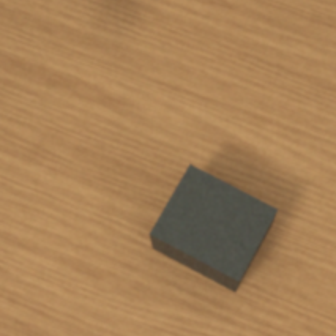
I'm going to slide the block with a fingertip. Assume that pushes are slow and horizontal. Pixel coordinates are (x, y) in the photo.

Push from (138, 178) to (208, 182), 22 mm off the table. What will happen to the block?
It slides, and turns clockwise by about 25° (seen from above).

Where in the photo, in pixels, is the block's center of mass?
(213, 229)
